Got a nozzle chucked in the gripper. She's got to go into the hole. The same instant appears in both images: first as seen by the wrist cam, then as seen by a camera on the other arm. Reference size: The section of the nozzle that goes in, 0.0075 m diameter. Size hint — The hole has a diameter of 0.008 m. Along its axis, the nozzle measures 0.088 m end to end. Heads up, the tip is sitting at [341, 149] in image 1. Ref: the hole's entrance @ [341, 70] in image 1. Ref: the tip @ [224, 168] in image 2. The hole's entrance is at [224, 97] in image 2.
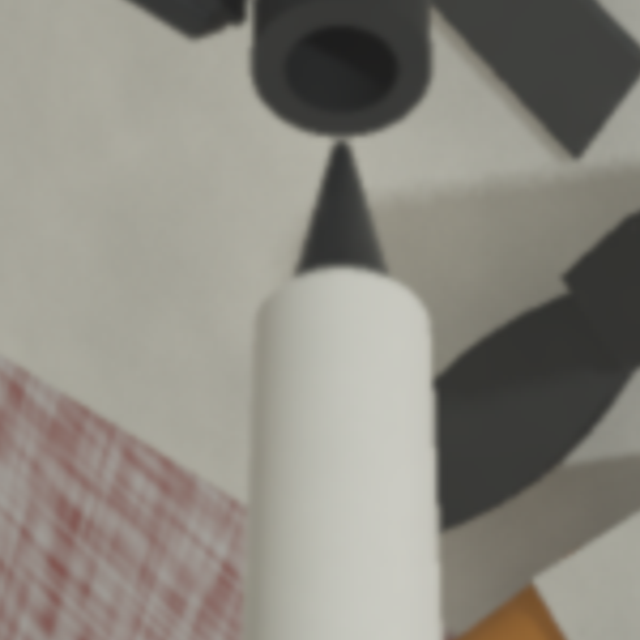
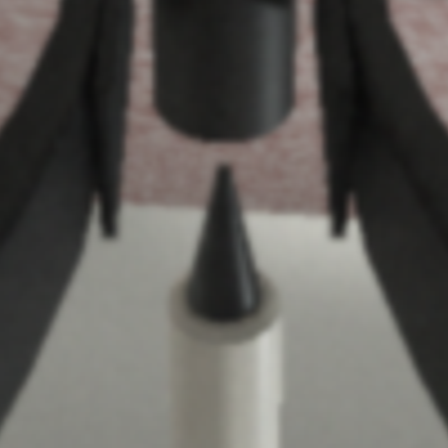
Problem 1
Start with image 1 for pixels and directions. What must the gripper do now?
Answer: It's lined up and straight, so guide it straight in.
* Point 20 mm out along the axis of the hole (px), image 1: [341, 275]
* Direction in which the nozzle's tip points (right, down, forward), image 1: [0.00, -0.75, 0.66]
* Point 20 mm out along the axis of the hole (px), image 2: [224, 265]
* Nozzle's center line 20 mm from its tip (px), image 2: [224, 328]
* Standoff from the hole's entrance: 8 mm
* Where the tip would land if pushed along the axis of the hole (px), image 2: [224, 97]
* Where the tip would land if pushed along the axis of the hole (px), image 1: [341, 70]
